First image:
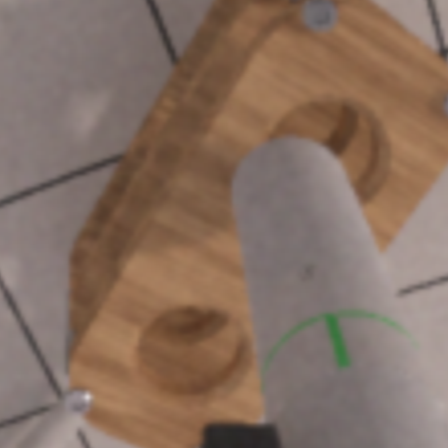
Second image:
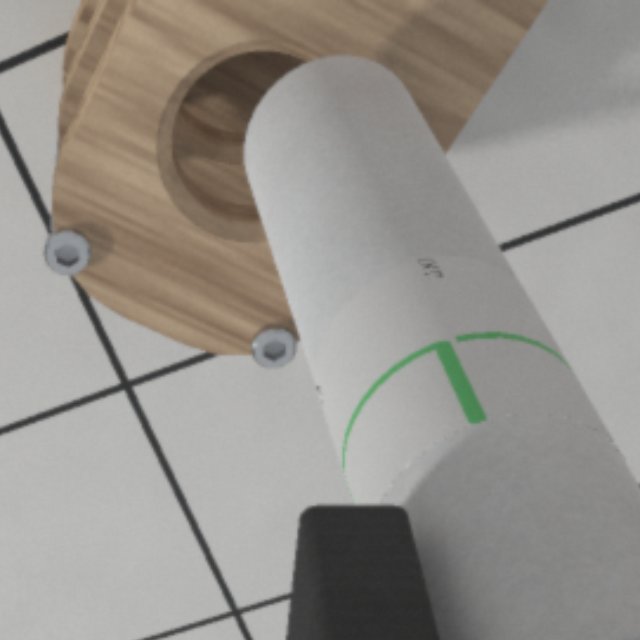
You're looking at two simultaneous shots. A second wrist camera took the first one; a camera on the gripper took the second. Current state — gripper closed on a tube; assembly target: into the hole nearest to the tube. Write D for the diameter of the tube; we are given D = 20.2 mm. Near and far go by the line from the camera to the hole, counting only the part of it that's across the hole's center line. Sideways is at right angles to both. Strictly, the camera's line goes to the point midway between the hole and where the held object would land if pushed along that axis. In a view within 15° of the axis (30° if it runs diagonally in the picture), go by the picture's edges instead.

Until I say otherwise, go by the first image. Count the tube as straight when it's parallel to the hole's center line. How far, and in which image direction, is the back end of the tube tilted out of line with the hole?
3° to the left

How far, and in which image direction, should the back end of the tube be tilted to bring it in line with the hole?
3° to the right

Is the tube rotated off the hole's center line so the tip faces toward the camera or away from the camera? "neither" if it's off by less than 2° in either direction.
Away

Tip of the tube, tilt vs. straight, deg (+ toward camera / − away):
-2°

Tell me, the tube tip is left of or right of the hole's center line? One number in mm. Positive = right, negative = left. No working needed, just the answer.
-8

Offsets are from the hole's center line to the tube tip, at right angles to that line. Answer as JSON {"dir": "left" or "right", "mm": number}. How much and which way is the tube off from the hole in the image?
{"dir": "left", "mm": 8}

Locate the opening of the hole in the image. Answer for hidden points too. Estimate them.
(324, 159)

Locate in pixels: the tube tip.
(289, 189)

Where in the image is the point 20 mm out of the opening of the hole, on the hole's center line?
(350, 204)

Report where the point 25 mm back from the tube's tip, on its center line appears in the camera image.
(307, 251)

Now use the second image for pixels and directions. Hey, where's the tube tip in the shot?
(329, 142)

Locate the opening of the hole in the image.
(258, 146)

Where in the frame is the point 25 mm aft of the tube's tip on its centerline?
(373, 241)

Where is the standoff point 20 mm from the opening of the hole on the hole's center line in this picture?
(272, 219)

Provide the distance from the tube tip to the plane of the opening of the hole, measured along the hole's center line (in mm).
7

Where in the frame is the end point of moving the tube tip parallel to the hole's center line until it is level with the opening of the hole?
(322, 118)

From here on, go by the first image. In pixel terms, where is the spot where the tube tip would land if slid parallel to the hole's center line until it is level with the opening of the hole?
(282, 174)
